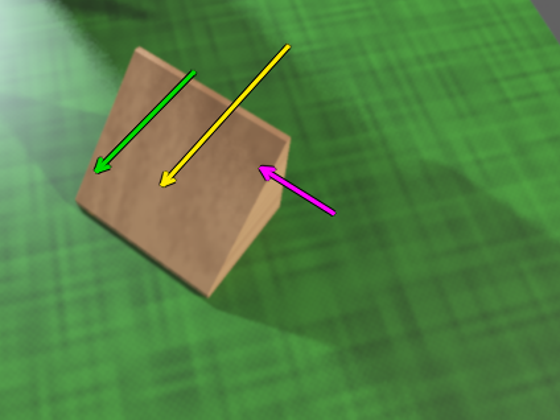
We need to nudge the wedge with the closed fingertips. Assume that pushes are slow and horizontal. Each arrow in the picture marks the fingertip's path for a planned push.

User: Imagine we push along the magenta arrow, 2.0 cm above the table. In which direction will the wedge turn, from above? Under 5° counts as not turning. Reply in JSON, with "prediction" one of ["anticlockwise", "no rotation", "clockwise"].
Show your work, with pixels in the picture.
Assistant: The push goes from (333, 213) to (261, 168).
In the picture, it goes mostly left.
The center of mass is at (186, 171). Projected to the push's height, it's at (185, 163).
The push's line passes above the center of mass.
Pushing left, above the center of mass, turns it counterclockwise.
Answer: {"prediction": "anticlockwise"}
